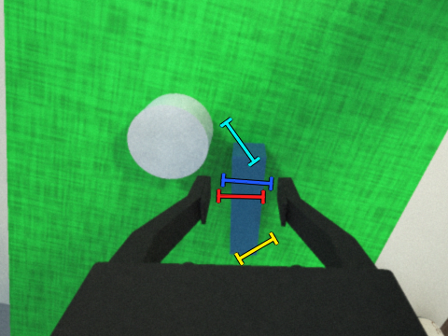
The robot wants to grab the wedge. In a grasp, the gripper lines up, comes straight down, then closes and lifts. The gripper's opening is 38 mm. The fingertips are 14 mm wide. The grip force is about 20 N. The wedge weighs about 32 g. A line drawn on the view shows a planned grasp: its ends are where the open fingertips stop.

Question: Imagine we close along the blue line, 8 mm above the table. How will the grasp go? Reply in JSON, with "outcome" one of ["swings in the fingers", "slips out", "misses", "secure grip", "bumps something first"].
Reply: {"outcome": "secure grip"}
